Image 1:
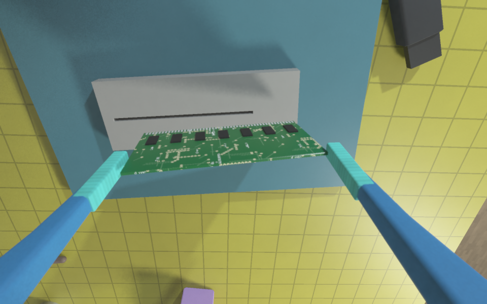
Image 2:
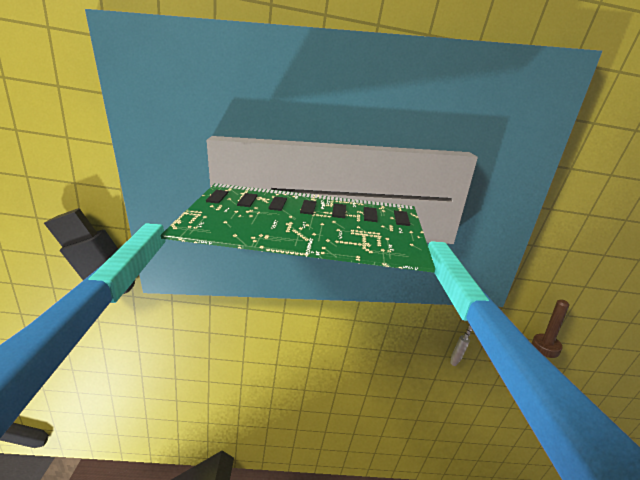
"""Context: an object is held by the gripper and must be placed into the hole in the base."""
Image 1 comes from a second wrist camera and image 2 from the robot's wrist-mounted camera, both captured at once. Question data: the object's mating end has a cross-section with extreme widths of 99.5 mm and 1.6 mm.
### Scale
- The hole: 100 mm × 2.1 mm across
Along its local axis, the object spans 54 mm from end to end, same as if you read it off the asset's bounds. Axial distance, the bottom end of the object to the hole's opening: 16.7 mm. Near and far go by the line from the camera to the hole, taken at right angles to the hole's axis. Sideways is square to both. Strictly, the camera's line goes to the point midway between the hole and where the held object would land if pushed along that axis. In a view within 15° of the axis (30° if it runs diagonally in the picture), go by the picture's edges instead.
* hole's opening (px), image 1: [183, 116]
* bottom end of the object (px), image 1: [221, 127]
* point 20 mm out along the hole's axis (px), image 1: [177, 126]
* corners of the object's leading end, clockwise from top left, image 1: [148, 132], [289, 121], [289, 123], [148, 134]
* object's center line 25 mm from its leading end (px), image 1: [224, 141]
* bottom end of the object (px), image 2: [313, 195]
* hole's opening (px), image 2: [363, 194]
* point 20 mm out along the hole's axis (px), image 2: [368, 208]
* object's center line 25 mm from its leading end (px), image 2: [306, 217]
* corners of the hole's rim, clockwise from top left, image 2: [275, 188], [449, 197], [448, 201], [275, 191]
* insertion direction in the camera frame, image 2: [-0.03, -0.46, 0.89]
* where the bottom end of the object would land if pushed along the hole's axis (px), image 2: [312, 185]
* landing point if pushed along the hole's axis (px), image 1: [222, 119]

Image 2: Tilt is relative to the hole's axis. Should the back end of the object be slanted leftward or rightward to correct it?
It should be slanted rightward.

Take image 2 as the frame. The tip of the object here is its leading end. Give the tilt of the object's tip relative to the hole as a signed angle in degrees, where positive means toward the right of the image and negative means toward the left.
+8°

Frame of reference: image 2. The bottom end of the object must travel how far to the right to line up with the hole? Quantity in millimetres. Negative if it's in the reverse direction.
25.5

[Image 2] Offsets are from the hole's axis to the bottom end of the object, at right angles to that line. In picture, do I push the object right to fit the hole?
Yes

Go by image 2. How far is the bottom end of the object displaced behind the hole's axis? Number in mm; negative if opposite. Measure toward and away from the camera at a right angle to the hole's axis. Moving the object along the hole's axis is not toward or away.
-12.0

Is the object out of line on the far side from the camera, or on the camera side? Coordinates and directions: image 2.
On the camera side, 12.0 mm.

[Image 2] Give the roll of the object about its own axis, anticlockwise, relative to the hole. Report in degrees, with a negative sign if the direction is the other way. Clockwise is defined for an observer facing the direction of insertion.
-1
